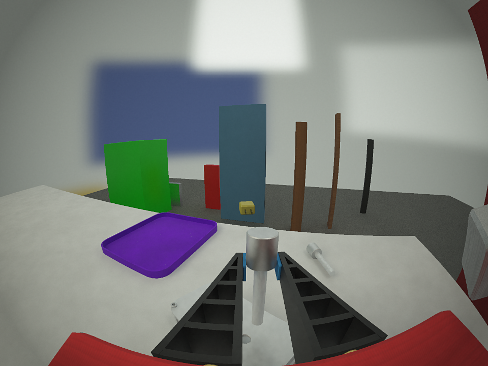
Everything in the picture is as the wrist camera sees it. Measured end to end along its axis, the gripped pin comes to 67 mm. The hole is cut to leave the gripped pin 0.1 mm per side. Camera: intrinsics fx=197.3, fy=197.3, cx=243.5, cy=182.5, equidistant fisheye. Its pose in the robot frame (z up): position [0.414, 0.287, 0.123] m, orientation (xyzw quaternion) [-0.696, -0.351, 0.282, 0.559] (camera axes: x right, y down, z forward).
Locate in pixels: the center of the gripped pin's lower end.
[257, 321]
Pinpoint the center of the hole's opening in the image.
[245, 338]
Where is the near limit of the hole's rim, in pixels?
[244, 343]
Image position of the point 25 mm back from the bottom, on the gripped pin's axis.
[259, 295]
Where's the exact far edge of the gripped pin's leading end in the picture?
[257, 317]
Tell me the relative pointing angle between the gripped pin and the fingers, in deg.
95
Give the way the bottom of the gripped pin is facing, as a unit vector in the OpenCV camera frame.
[-0.01, 0.99, 0.13]
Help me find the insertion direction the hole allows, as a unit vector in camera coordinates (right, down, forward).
[0.00, 0.98, 0.21]
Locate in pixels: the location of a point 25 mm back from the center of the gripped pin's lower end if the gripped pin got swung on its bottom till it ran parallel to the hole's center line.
[258, 297]
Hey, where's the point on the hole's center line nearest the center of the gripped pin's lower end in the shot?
[245, 327]
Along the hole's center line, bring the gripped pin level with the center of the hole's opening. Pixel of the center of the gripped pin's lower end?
[256, 333]
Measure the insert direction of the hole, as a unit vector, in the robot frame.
[0.00, 0.00, -1.00]
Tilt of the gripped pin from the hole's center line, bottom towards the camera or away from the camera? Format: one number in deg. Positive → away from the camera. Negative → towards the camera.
-5
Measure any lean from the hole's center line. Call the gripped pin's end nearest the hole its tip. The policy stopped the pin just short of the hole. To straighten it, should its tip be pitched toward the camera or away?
Its tip should be pitched away from the camera.
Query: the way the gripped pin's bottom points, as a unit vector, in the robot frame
[0.06, -0.06, -1.00]
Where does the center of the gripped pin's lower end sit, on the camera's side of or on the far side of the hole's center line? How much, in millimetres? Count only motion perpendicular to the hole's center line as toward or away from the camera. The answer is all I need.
6 mm to the far side
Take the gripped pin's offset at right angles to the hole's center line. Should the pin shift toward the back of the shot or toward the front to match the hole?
Toward the front
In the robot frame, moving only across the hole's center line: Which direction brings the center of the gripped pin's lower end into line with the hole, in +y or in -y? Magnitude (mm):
10 mm -y
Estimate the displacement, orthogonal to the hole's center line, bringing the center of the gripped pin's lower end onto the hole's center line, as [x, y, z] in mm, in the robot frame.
[-0.5, -9.7, 0.0]
